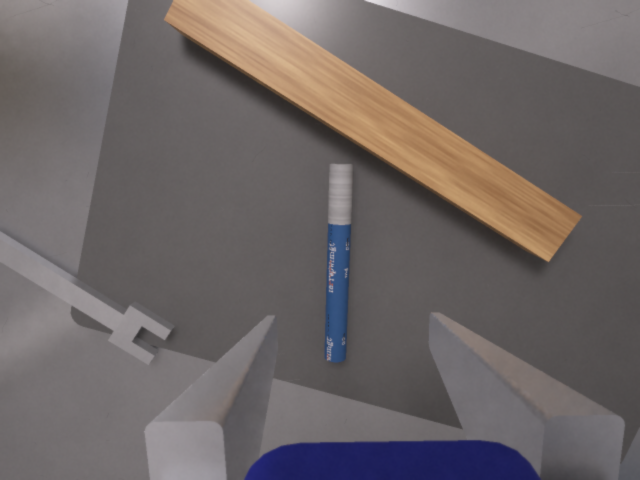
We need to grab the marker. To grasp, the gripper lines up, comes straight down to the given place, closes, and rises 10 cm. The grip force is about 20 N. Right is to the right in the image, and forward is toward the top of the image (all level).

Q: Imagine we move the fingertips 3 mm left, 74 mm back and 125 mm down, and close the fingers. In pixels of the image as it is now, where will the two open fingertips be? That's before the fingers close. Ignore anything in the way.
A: (293, 357) and (378, 356)

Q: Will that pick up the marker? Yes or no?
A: No

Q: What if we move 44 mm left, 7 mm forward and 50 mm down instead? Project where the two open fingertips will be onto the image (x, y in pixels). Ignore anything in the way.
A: (202, 280) and (320, 277)

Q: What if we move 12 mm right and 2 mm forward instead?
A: (307, 328) and (459, 325)

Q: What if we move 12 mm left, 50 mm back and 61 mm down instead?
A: (269, 371) and (378, 369)

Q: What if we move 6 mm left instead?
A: (261, 332) and (413, 329)

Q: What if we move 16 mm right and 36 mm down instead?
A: (317, 302) and (444, 300)

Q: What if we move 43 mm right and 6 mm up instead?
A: (385, 339) and (543, 336)

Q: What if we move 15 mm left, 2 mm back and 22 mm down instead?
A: (249, 315) and (383, 313)

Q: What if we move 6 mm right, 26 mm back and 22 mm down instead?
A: (297, 364) and (428, 362)
